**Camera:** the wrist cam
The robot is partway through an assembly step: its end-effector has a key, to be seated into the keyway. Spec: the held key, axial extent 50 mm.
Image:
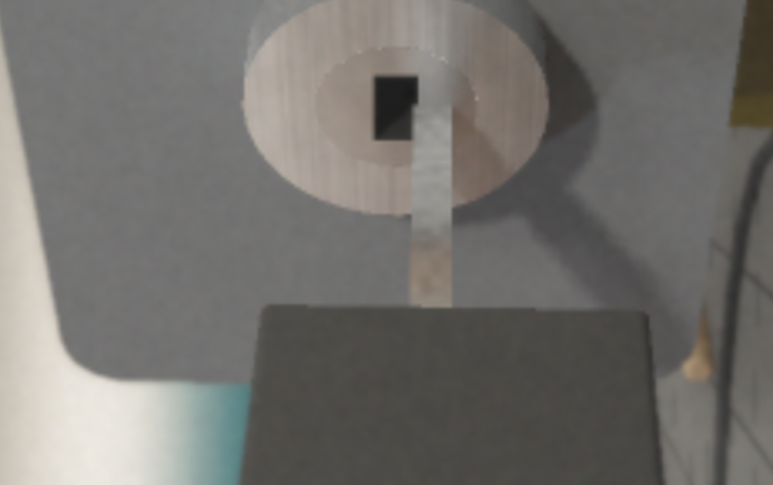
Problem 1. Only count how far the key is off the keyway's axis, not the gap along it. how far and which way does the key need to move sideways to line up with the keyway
2.7 mm left
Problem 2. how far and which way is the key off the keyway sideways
2.7 mm right
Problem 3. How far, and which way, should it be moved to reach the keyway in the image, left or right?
2.7 mm left
